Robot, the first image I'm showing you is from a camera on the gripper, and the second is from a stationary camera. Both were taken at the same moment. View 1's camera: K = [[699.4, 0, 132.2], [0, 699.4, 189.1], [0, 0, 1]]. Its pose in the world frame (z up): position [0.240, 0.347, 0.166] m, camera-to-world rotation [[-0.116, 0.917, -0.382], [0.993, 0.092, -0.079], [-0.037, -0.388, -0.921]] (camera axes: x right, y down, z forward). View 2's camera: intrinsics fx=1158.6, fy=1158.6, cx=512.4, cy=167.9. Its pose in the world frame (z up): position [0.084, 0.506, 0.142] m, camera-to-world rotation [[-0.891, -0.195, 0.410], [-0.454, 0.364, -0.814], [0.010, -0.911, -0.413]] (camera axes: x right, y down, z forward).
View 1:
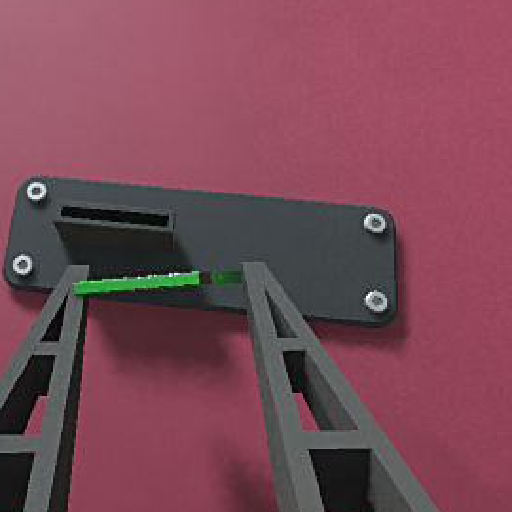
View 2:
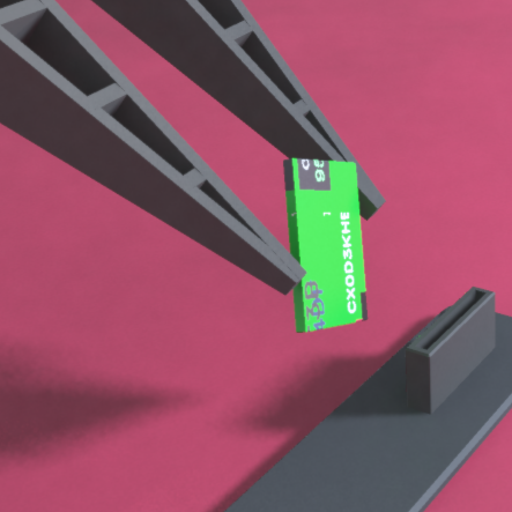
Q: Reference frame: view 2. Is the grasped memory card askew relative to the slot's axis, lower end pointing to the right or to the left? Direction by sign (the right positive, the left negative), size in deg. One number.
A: +3

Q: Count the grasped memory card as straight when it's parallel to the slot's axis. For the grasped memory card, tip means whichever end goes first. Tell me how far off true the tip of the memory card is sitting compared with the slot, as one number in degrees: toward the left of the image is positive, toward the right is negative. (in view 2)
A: -3°

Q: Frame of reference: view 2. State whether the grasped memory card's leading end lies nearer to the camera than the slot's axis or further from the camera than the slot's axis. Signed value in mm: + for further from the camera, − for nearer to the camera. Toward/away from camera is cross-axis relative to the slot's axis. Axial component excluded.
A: -9.0

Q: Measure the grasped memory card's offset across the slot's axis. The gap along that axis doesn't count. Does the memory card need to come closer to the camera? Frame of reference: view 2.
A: No.

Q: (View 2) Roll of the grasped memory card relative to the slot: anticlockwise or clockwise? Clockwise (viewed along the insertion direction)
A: anticlockwise

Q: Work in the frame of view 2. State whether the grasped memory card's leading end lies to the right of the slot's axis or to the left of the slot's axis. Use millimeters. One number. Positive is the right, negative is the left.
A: -23.3

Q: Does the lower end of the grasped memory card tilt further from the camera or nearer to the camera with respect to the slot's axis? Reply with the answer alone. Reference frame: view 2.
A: nearer

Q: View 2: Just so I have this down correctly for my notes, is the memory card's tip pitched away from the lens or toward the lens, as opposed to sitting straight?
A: Toward
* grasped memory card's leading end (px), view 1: (199, 280)
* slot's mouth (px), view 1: (114, 216)
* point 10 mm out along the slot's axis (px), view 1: (111, 199)
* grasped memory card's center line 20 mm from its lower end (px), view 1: (161, 282)
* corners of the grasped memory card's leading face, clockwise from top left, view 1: (147, 280), (254, 271), (255, 281), (148, 289)
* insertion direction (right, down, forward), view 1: [0.04, 0.39, 0.92]
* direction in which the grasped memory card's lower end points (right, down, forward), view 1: [0.44, 0.10, 0.89]
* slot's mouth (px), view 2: (452, 318)
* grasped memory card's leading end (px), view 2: (333, 326)
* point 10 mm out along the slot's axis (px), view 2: (451, 275)
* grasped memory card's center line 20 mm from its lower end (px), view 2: (325, 222)
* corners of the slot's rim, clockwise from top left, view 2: (414, 346), (475, 289), (486, 292), (426, 349)
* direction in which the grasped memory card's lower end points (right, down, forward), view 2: [0.09, 0.99, -0.06]
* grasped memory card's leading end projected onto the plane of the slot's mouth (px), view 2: (335, 348)
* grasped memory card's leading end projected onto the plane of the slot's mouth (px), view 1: (198, 287)
